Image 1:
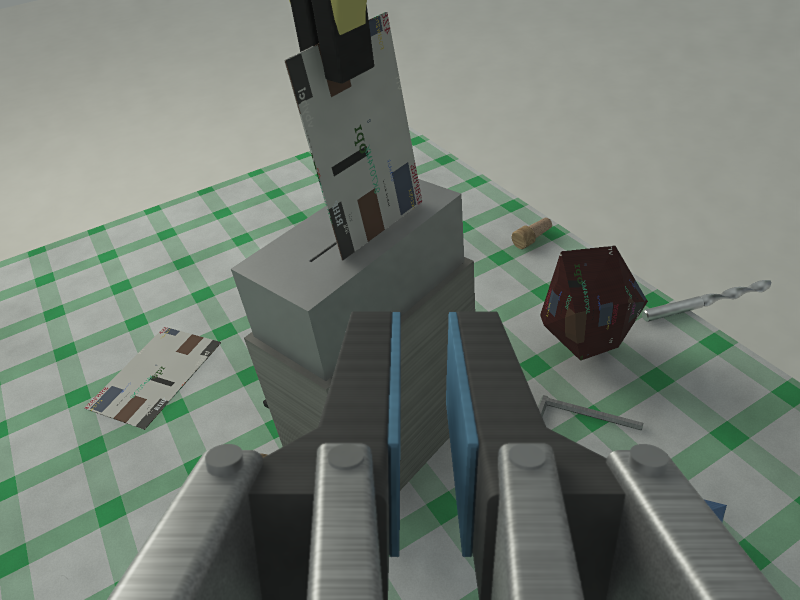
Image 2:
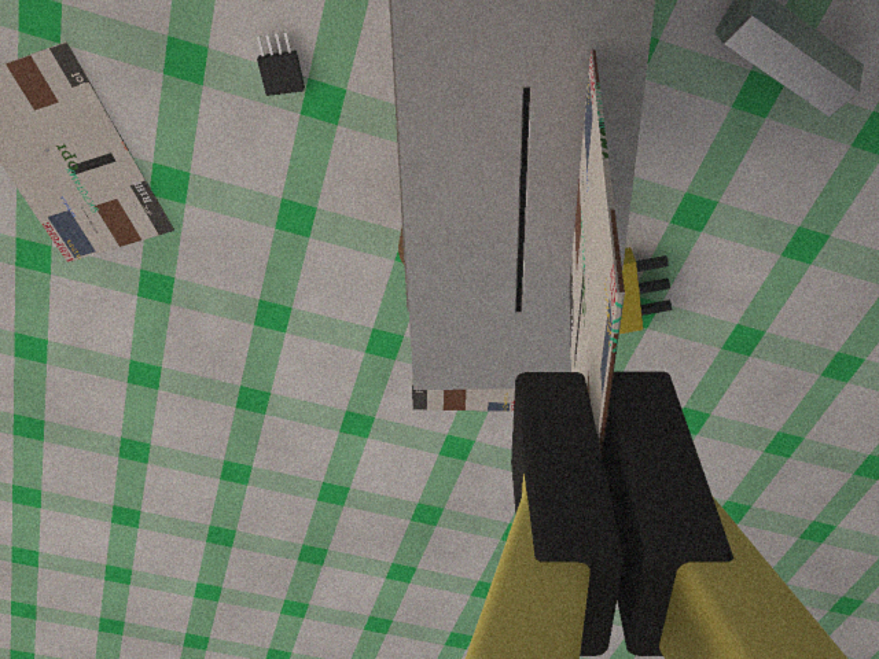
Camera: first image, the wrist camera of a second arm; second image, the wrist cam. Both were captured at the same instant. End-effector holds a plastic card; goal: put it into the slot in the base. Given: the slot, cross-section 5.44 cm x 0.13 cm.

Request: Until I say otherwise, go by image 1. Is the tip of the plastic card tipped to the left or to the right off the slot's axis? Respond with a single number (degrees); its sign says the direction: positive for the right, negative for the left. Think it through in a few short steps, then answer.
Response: Tip at (384, 229)
50 mm back along its center line: (359, 125)
If it were straight, that would be at (369, 127)
The difference has a component of 9.4 px to the left
At about 2.47 px/mm, that's 9.4 / 2.47 = 3.8 mm
Its back end leans asin(3.8 / 50) = 4° that way, so its tip points to the right
Answer: +4
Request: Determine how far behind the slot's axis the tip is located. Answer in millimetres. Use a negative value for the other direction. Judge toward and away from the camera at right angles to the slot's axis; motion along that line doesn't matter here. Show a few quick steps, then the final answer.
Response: Image 1: tip at (384, 229), slot at (353, 230)
Image 2: tip at (581, 177), slot at (522, 210)
Let g be the gap along the axis, d the offset away from image 1's camera, and s the offset to the right in image 1
s ≈ 13.9 mm
In image 1 it looks -2.0 mm out along the axis: 0.83 g + 0.56 d - 0.02 s = -2.0
In image 2 it looks -4.7 mm out along the axis: 0.47 g - 0.7 d - 0.54 s = -4.7
Solving: g = 0.4 mm, d = -3.7 mm
Answer: -3.7
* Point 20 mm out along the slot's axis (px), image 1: (346, 192)
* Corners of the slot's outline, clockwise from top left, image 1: (310, 259), (389, 203), (391, 204), (312, 260)
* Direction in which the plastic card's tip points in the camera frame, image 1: [0.18, 0.78, 0.60]
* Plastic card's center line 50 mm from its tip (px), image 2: (588, 310)
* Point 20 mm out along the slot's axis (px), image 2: (529, 256)
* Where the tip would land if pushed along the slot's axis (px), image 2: (581, 176)
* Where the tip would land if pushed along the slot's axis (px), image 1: (384, 230)
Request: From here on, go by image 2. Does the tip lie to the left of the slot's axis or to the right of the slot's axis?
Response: Right
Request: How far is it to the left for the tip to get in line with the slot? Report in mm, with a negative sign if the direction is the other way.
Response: +13.7
